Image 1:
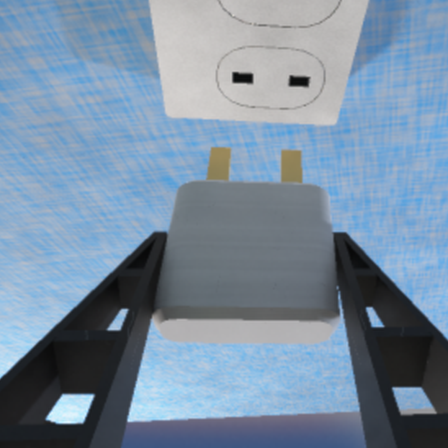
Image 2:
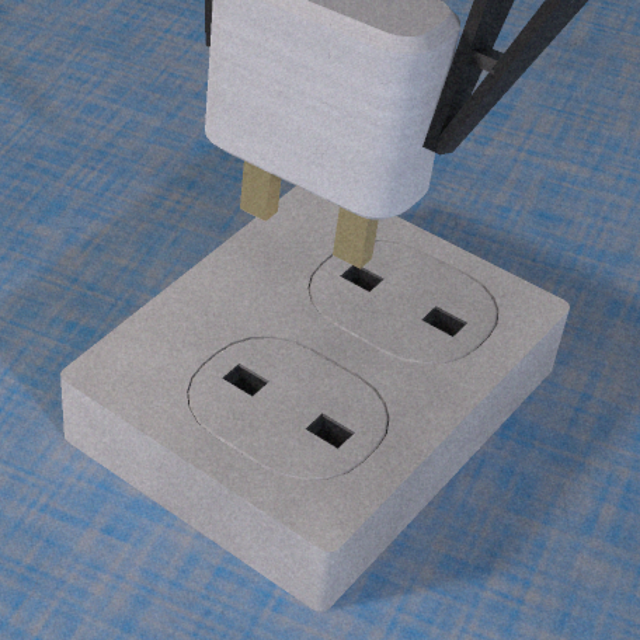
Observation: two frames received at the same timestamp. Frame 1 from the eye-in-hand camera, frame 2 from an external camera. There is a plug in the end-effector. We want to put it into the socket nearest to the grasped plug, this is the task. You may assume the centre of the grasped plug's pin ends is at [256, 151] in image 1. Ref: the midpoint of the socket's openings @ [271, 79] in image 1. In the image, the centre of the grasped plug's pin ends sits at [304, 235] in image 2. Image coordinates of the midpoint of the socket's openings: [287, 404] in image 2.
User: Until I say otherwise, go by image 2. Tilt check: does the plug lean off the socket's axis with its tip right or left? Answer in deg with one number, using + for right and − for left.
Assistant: -1

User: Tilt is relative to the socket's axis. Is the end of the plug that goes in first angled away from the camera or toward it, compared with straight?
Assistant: toward

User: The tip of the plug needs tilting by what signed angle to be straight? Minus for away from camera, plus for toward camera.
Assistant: -2°

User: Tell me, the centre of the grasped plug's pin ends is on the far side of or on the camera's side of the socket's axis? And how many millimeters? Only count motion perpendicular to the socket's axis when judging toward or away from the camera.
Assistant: far side, 8.3 mm

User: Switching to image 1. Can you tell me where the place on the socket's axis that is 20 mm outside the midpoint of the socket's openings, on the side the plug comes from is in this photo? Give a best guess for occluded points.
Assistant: [270, 119]

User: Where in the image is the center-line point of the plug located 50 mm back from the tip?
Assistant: [247, 316]

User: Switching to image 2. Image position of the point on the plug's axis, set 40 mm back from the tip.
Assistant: [327, 55]

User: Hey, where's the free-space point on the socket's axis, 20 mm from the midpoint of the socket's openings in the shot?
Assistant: [294, 336]

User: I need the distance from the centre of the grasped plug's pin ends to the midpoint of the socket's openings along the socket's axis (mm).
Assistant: 39.6 mm

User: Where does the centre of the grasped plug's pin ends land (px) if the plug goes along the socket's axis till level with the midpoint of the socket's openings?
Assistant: [289, 376]

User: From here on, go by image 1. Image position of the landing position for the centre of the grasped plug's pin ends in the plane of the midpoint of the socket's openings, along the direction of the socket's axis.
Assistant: [260, 66]
